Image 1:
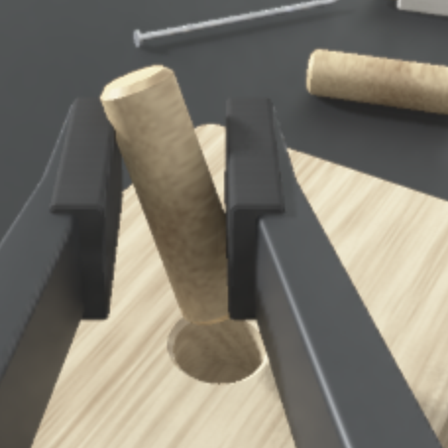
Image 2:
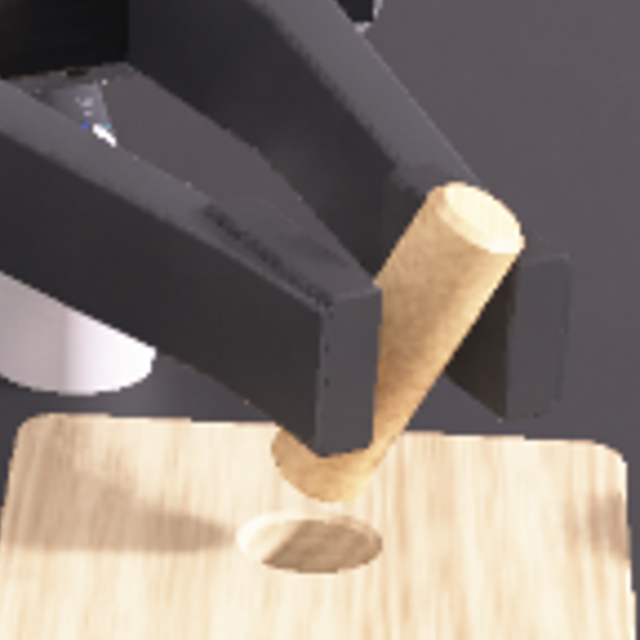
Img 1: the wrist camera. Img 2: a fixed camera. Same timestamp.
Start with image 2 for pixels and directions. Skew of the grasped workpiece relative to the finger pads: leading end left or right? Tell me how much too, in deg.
Left, 20°
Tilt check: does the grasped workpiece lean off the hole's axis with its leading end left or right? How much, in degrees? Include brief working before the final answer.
Leading end at x=310, y=476
30 mm back along its center line: x=429, y=292
If it were straight, that would be at x=322, y=254
The difference has a component of 108.8 px right
At about 8.18 px/mm, that's 108.8 / 8.18 = 13.3 mm
Its top leans asin(13.3 / 30) = 26° that way, so its leading end points left
=> Left, 26°
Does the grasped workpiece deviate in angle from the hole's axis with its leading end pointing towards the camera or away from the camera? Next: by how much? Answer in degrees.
Away, 5°
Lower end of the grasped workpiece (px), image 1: x=219, y=308
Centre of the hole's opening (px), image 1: x=219, y=343
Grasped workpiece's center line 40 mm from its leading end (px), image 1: x=139, y=92
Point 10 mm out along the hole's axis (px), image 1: x=219, y=299
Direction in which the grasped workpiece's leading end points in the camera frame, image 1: [0.34, 0.93, 0.12]
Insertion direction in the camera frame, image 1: [0.00, 0.90, 0.44]
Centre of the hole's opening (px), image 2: x=310, y=540
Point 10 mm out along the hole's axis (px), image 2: x=314, y=469
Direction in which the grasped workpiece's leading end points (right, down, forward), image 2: [-0.46, 0.72, 0.53]
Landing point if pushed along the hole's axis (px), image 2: x=307, y=538
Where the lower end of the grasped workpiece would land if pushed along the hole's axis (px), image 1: x=219, y=346
